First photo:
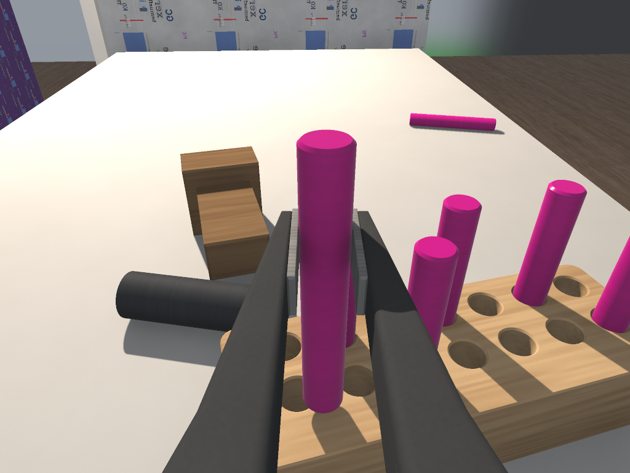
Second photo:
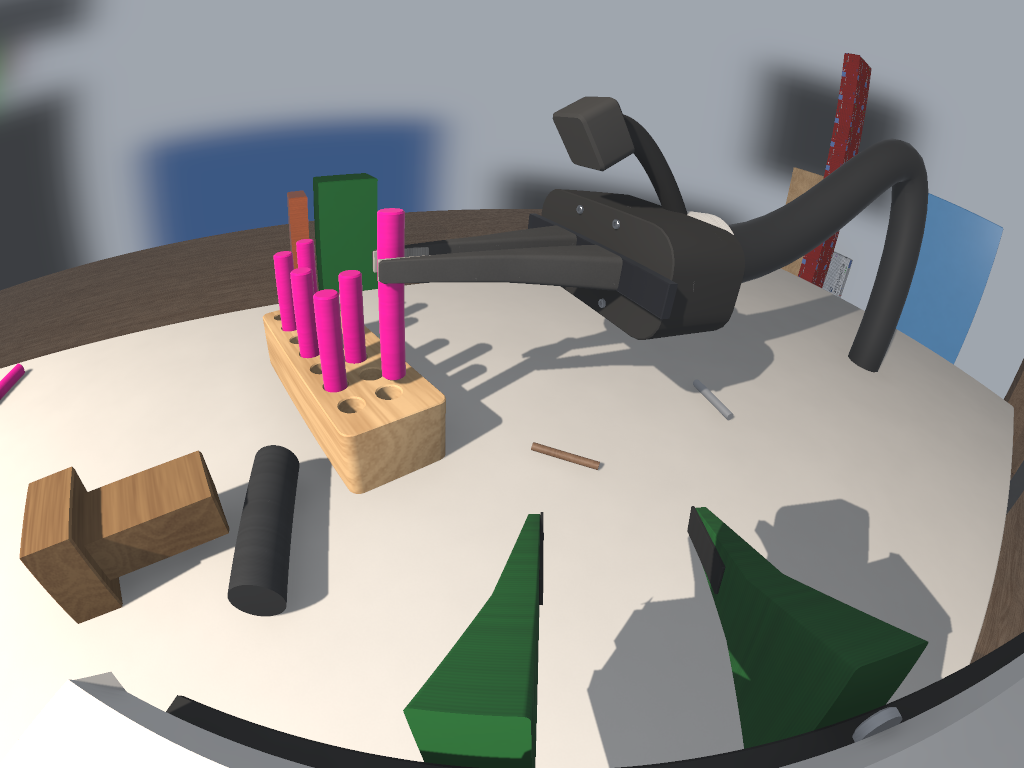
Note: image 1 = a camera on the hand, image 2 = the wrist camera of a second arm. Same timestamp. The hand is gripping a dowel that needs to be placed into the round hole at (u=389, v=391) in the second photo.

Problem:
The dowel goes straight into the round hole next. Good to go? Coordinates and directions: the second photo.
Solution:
No. Shift the dowel 3 mm left and 9 mm closer to the camera. Then push it straight in.
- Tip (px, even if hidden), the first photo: x=322, y=397
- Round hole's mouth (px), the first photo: x=297, y=393
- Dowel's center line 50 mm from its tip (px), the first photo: x=324, y=270
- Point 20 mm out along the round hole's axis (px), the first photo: x=295, y=350
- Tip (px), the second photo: x=394, y=375
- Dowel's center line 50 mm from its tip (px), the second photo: x=391, y=282
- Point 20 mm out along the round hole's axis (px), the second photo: x=387, y=356
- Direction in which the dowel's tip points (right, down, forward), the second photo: [-0.09, 0.84, 0.53]
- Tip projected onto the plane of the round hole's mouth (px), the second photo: x=394, y=382
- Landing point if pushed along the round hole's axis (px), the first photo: x=322, y=405
